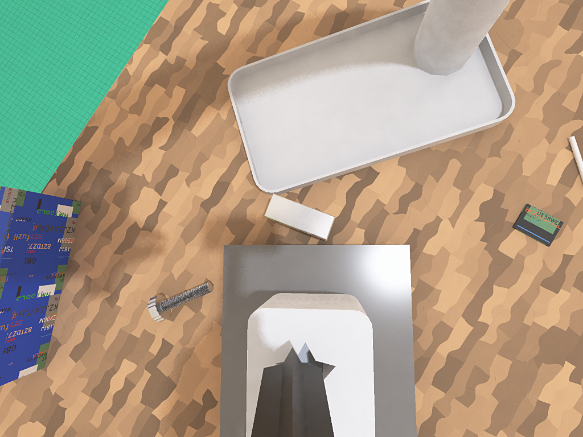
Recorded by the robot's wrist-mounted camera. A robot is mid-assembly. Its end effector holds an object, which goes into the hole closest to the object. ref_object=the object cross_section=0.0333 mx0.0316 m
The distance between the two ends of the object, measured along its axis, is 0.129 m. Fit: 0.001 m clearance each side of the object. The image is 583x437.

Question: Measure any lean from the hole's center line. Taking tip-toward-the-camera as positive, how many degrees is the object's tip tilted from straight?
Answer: 5 degrees

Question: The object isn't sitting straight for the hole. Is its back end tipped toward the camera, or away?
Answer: Away

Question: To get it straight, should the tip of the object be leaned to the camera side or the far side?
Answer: Lean it 5° to the far side.

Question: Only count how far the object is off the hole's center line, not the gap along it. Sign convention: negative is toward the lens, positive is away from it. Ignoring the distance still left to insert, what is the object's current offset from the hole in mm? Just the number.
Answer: -1.2

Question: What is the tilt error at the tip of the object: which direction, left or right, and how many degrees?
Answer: Left, 8°

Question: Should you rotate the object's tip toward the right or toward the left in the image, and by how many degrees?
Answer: Toward the right, 8°

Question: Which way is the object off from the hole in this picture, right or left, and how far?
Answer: Left, 7.2 mm
